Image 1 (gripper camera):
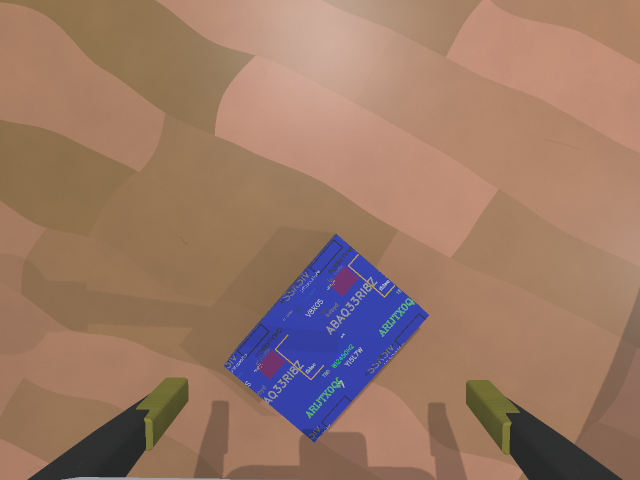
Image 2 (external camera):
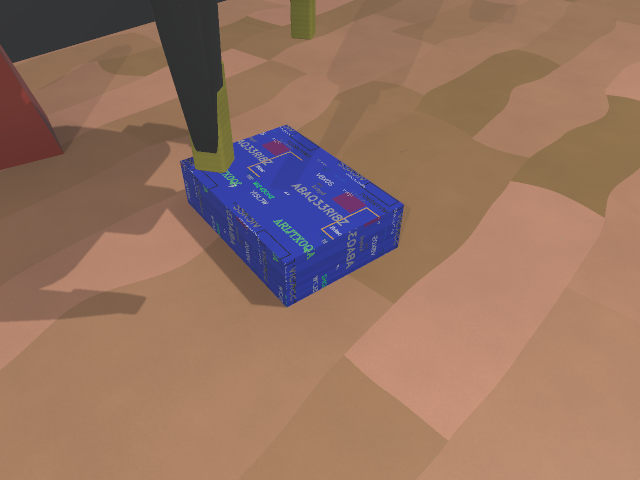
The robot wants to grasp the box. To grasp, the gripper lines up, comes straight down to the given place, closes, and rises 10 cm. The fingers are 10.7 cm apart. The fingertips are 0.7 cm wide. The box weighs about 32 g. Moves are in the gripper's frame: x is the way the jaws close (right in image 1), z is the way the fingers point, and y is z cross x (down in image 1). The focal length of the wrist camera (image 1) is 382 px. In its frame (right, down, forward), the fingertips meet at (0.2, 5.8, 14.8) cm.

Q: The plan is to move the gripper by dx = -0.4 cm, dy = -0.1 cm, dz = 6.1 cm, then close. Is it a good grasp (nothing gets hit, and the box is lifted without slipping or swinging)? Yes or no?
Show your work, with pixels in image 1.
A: Open fingertips: (221, 338) and (417, 339)
Their height above the table: 0.8 cm
Way in: clear.
The fingers overlap it by 1.6 cm from their tips.
Width at the pads: 8.0 cm
Once gripped, the pads press on it about 25° from head-on.
Weight: about 32 g
Center of mass: (325, 333), 0.6 cm horizontally from the middle of where it's gripped
The pads can hold that.
Answer: Yes

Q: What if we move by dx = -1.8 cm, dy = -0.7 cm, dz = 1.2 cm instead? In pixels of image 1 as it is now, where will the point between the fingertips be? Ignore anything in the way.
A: (282, 360)

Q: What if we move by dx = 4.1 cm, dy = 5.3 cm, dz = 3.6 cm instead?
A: (411, 465)

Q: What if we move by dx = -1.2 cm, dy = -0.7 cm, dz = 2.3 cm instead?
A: (298, 353)

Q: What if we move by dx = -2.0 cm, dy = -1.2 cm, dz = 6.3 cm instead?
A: (290, 318)
